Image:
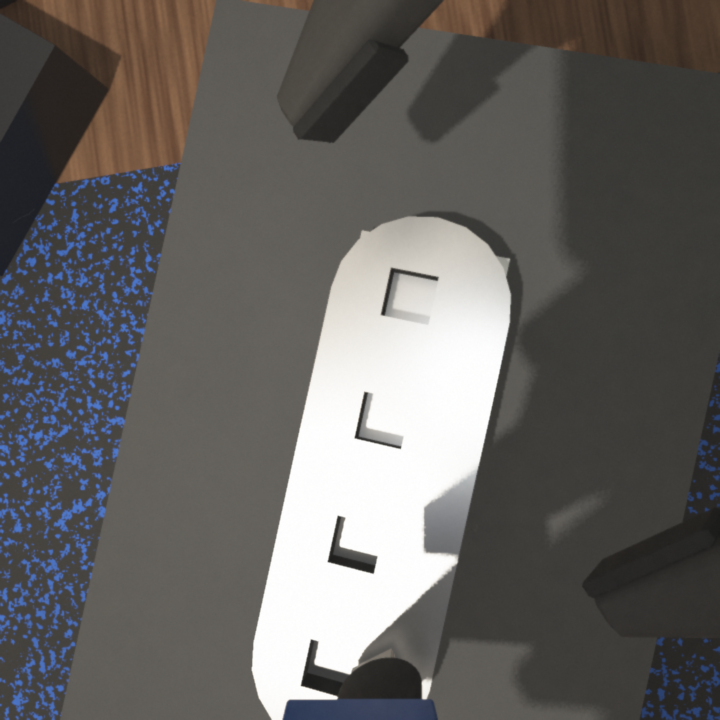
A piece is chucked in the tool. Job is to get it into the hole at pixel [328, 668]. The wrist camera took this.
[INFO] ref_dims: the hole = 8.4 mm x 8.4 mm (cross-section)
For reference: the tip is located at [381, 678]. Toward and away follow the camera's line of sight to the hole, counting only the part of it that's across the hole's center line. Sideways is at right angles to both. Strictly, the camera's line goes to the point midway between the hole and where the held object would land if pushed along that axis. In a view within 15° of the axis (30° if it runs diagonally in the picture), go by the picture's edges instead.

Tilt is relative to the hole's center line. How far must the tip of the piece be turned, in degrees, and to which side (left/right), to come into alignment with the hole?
2 degrees, right
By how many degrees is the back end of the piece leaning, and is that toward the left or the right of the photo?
2°, toward the right.
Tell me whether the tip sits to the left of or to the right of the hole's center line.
Right
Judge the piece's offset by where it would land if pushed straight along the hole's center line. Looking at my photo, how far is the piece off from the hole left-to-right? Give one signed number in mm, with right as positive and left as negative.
+8.8 mm
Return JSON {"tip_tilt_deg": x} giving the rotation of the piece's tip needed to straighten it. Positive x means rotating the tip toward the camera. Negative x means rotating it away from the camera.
{"tip_tilt_deg": 4}
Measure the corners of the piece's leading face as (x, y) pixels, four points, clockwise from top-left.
[352, 667], [391, 647], [412, 689], [372, 708]
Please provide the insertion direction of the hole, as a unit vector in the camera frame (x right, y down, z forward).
[0.14, 0.03, 0.99]
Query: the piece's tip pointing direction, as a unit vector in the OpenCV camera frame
[0.08, 0.08, 0.99]
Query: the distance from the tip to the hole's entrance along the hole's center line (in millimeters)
1.9
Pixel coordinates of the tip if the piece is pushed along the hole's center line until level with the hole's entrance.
[383, 674]
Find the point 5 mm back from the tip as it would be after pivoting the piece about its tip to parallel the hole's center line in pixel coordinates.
[378, 690]
